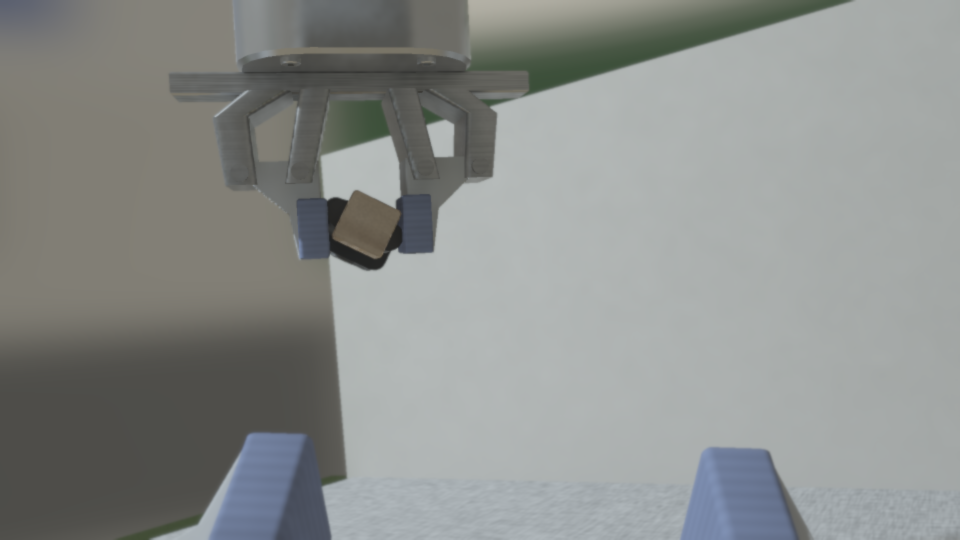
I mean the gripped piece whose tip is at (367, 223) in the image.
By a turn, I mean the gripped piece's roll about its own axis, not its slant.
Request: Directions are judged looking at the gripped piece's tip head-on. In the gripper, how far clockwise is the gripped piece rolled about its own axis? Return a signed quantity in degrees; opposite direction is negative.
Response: 29
